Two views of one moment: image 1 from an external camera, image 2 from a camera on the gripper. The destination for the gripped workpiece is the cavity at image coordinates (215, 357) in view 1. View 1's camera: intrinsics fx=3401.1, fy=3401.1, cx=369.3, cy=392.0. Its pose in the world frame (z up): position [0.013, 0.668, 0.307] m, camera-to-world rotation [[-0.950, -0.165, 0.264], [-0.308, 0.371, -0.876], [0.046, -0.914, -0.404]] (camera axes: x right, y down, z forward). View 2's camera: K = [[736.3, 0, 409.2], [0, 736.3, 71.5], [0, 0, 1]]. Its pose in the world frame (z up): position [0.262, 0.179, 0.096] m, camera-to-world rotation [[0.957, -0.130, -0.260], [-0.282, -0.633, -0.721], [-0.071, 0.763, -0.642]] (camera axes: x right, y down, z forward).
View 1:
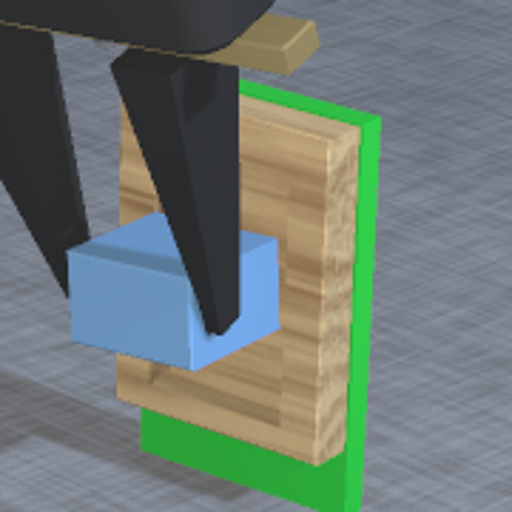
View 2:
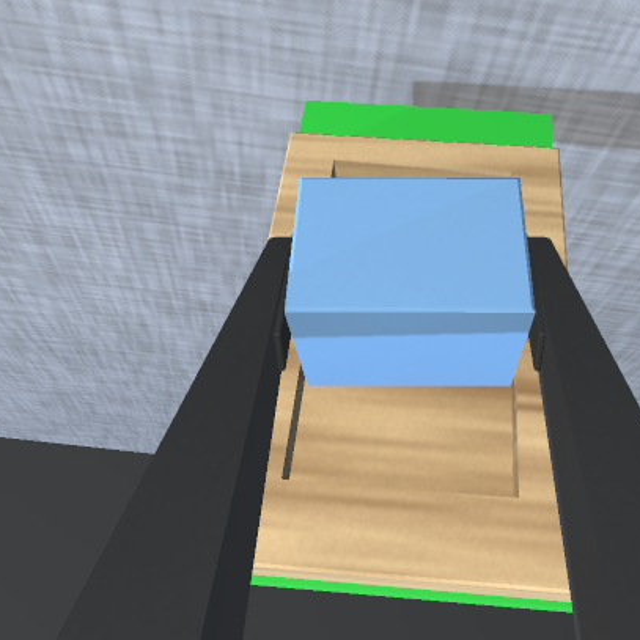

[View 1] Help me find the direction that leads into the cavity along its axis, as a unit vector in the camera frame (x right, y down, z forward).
[0.56, -0.31, 0.77]
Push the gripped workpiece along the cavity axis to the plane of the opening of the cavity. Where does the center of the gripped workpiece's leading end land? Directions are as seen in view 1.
[219, 268]
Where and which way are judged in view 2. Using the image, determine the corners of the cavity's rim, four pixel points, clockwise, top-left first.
[333, 159], [511, 170], [514, 282], [315, 268]
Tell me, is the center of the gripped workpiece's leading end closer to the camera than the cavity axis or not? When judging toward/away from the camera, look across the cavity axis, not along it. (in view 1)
yes
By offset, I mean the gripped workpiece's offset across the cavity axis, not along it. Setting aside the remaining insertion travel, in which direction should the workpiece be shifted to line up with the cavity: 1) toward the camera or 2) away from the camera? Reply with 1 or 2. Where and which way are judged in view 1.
2
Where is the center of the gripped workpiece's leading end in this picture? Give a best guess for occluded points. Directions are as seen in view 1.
[218, 269]
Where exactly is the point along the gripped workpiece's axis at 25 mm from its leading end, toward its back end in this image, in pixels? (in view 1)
[141, 305]
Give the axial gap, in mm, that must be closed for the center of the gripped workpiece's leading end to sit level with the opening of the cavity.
0 mm
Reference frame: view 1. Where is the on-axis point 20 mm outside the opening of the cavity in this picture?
[155, 387]
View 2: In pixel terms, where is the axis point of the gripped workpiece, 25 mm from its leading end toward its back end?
[409, 253]
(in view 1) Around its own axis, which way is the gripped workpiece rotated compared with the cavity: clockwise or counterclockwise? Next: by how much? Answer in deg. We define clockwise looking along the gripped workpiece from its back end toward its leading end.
counterclockwise, 4 degrees
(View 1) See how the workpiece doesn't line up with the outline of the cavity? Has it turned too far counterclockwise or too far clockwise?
counterclockwise
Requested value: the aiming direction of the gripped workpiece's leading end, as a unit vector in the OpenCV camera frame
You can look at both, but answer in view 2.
[0.00, 0.64, 0.76]
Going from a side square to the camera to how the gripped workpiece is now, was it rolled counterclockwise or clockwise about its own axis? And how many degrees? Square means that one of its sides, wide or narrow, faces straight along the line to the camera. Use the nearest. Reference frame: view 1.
clockwise, 30 degrees
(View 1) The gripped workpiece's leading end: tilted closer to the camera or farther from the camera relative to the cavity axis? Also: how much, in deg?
0 degrees
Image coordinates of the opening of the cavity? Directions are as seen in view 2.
[418, 217]
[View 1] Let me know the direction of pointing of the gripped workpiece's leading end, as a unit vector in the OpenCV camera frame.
[0.57, -0.31, 0.76]
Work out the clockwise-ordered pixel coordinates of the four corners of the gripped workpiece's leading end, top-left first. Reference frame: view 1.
[158, 213], [276, 239], [279, 325], [161, 298]
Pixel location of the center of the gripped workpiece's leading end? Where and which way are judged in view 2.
[409, 325]
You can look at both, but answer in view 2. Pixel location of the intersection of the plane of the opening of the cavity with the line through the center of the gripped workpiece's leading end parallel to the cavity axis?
[409, 325]
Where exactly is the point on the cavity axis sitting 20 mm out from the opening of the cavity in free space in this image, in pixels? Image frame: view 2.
[419, 154]
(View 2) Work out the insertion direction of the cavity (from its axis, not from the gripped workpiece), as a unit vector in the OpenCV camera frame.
[0.00, 0.64, 0.77]
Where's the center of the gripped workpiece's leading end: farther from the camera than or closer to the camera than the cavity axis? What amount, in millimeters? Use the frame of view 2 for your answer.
closer, 19 mm
